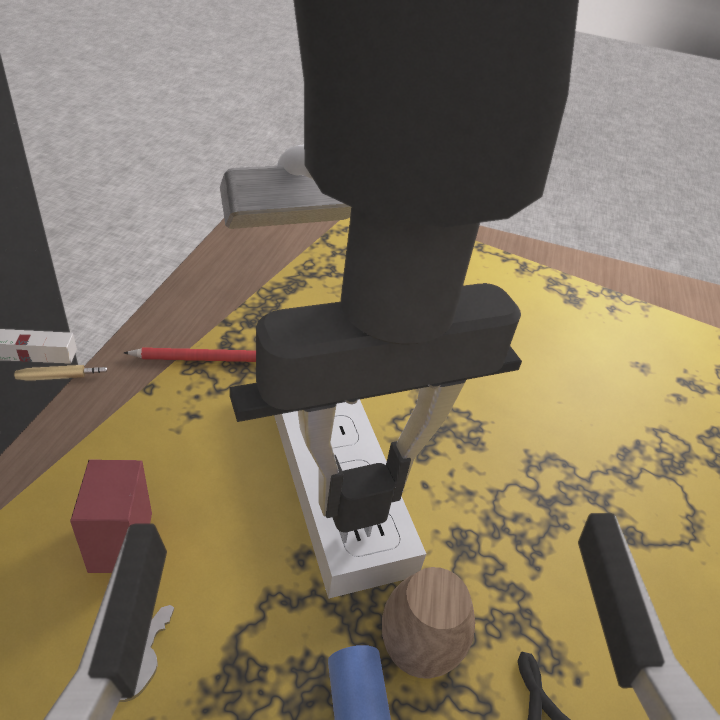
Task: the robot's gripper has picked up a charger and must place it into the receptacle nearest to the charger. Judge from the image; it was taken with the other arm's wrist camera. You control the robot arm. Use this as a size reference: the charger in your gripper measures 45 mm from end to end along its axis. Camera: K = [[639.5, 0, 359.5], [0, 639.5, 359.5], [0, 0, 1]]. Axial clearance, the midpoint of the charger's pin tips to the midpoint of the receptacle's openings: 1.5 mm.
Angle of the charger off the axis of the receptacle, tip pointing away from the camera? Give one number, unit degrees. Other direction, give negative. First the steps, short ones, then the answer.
Tip at [354, 535]
30 mm back along its center line: [361, 499]
If it were straight, that would be at [361, 499]
The difference has a component of 0.0 px toward the camera
At about 1.77 px/mm, that's 0.0 / 1.77 = 0.0 mm
Its top leans asin(0.0 / 30) = 0° that way
Answer: 0
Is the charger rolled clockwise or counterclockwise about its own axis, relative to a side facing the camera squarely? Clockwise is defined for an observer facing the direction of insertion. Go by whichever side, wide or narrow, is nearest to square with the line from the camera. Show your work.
Across its tip, its midline runs from [341, 538] to [367, 531]
Square to the camera, that would run from [340, 532] to [368, 537]
So it's rolled about 29° counterclockwise
Answer: counterclockwise
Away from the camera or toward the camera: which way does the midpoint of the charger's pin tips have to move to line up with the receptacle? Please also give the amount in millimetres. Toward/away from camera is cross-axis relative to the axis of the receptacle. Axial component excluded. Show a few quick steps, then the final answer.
Tip at [354, 535], receptacle at [369, 532]
Gap along the axis ≈ 1.5 mm
Pushed straight in, it lands at [354, 536]
Its miss has a component of 7.2 px toward the camera
Scale that way ≈ 1.72 px/mm
Offset = 7.2 / 1.72 = 4.2 mm
Answer: away, 4.2 mm
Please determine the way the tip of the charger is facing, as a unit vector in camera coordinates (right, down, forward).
[-0.11, 0.73, 0.67]
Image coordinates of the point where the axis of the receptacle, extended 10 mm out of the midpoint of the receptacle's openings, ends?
[371, 521]
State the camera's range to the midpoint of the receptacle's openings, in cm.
33.5 cm
